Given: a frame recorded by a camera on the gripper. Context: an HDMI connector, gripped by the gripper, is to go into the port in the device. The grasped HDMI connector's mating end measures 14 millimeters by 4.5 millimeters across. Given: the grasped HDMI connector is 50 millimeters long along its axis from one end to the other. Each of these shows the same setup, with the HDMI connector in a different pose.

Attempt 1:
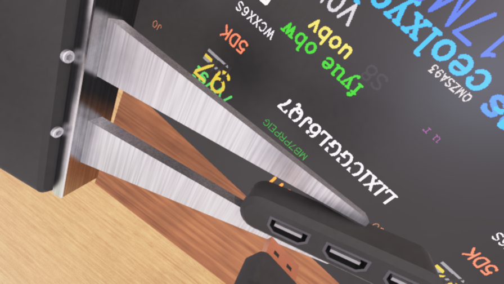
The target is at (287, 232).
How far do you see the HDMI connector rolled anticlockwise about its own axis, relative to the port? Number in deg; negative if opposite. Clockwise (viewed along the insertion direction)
-31

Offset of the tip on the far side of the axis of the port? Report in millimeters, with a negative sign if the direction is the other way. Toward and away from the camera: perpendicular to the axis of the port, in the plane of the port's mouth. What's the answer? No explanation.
0.0

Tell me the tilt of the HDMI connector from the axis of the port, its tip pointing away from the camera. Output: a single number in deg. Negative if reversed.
-6
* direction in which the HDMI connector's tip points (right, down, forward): [0.34, -0.40, 0.85]
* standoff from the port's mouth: 11.5 mm

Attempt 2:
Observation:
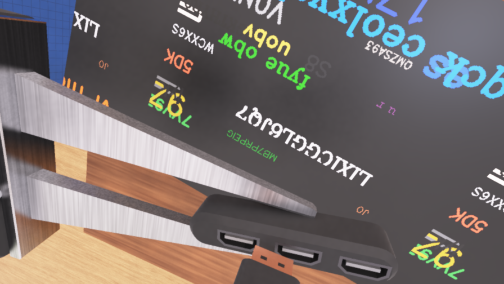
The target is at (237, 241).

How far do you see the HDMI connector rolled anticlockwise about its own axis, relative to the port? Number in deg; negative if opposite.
-13

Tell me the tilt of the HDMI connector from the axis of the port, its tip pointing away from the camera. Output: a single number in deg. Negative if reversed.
0
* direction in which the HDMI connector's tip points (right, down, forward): [0.24, -0.33, 0.91]
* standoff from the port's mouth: 4.1 mm

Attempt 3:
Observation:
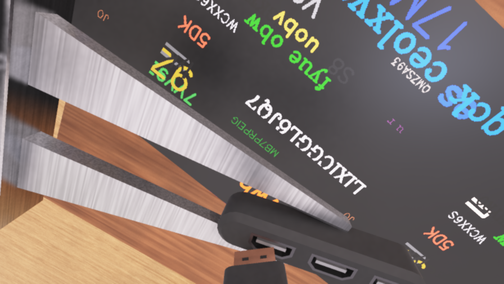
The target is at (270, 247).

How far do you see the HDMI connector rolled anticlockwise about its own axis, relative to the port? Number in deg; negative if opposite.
23

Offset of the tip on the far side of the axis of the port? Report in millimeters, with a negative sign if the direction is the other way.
2.4

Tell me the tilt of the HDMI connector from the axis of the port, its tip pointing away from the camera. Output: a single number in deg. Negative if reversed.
3
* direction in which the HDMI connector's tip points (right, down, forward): [-0.02, -0.32, 0.95]
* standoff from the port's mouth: 2.2 mm
